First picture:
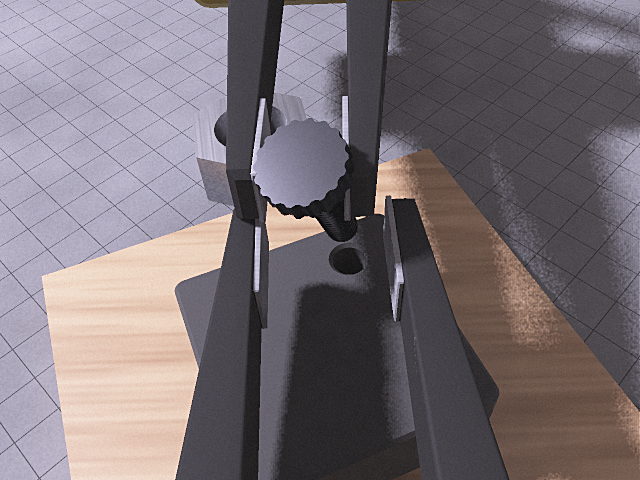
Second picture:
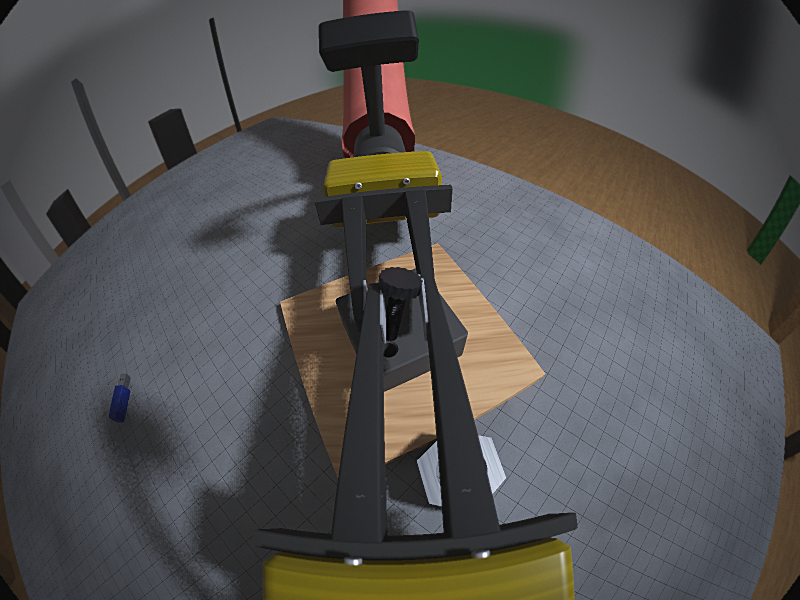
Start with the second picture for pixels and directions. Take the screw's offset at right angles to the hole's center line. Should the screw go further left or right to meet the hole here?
left
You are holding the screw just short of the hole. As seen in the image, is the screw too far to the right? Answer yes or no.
Yes
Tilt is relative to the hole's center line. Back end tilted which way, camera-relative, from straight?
Away from the camera.
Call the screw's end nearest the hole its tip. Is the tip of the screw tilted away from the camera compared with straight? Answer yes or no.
no
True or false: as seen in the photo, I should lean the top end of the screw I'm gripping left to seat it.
True
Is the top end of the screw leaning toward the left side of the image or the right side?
Right side
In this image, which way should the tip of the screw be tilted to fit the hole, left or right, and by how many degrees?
Right, 14.8 degrees
